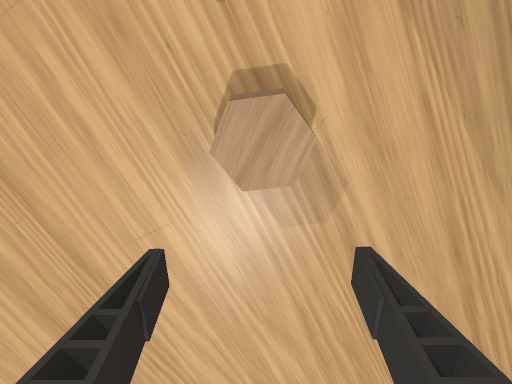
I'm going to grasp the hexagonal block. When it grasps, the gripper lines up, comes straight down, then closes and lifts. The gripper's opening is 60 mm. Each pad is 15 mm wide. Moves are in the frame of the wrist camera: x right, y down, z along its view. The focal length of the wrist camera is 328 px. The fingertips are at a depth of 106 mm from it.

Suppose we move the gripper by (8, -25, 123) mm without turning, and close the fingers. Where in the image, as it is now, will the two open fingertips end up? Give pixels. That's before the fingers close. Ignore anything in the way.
(226, 191) and (312, 190)

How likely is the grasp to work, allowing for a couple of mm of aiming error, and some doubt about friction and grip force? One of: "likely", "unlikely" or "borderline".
unlikely
